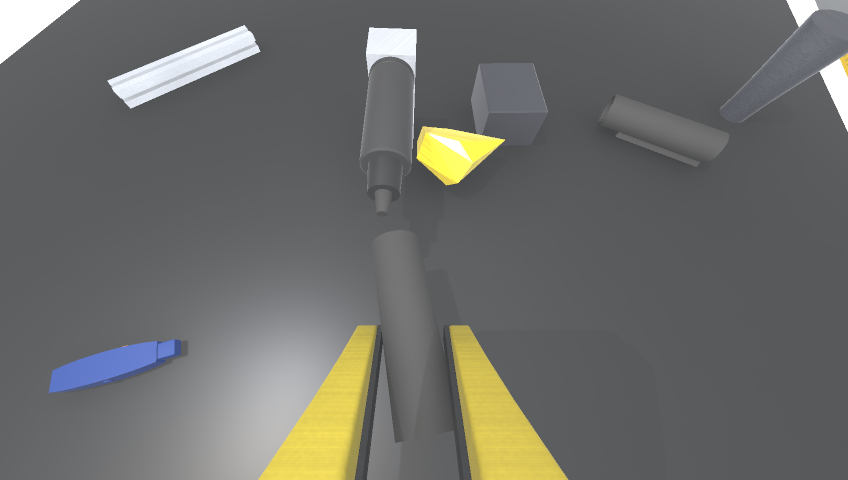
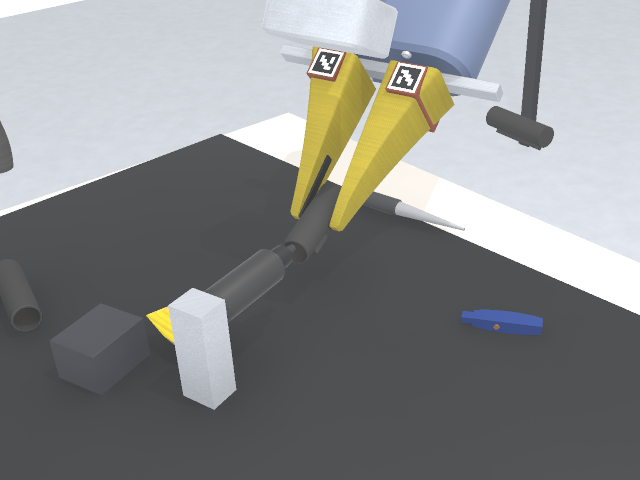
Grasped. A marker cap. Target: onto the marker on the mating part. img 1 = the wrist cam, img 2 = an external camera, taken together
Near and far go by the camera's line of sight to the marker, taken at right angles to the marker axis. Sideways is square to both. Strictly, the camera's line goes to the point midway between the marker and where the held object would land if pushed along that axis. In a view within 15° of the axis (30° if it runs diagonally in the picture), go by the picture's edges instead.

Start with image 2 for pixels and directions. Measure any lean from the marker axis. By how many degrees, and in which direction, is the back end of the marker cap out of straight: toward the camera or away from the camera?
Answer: 3°, away from the camera
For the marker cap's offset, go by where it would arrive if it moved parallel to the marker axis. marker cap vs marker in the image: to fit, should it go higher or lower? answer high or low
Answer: high
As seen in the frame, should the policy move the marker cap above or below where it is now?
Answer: Above
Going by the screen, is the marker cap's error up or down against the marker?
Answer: The error is down on the screen.
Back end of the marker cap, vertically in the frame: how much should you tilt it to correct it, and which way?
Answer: 13°, down
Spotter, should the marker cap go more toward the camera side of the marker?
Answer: Yes
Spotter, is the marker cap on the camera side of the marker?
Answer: No
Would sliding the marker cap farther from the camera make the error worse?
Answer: Yes
